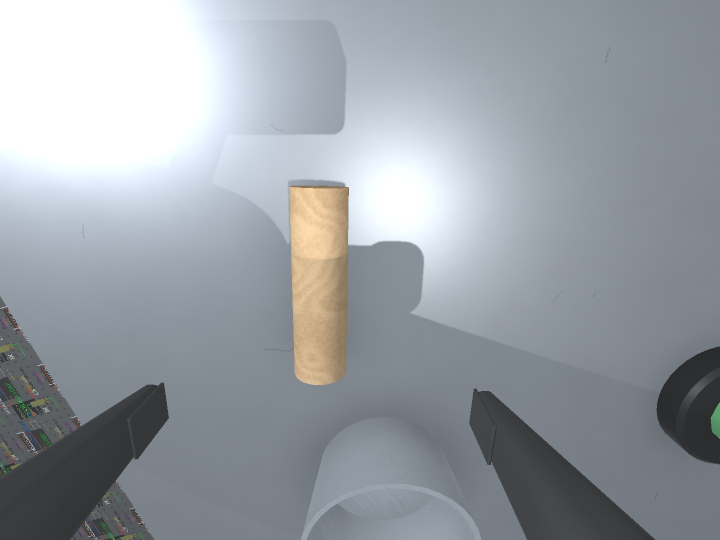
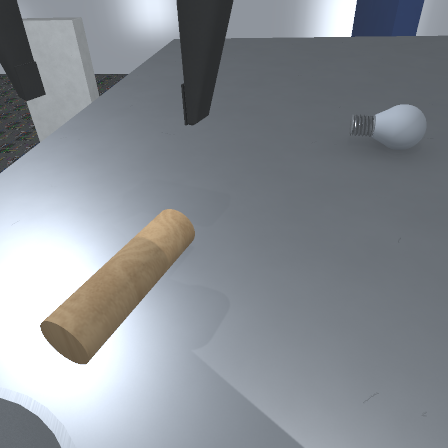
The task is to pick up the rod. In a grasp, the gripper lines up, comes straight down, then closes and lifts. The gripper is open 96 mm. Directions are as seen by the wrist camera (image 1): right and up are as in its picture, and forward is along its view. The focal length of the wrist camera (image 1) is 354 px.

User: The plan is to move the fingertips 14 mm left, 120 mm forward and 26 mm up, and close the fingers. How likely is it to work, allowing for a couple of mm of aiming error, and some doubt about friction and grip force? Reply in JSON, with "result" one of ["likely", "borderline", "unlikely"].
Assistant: {"result": "likely"}

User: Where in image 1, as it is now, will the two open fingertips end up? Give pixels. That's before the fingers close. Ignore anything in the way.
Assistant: (246, 293) and (392, 296)

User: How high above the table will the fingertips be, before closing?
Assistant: 11 mm

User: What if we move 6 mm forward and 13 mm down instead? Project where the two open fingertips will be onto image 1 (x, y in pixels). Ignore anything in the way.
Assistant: (176, 433) and (465, 438)

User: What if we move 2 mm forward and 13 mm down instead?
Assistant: (169, 438) and (469, 443)

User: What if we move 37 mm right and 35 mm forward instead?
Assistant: (302, 368) and (532, 373)

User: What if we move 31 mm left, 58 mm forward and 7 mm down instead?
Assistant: (169, 370) and (369, 374)
